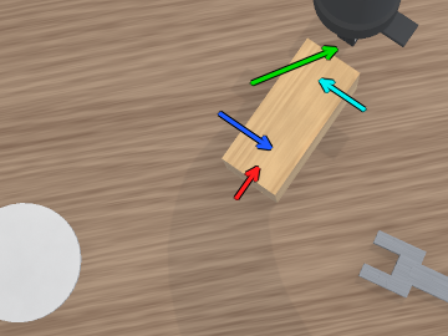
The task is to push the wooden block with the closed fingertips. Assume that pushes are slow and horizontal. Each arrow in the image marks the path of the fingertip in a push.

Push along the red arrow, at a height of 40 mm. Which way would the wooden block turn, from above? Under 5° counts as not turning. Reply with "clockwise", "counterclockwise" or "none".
none
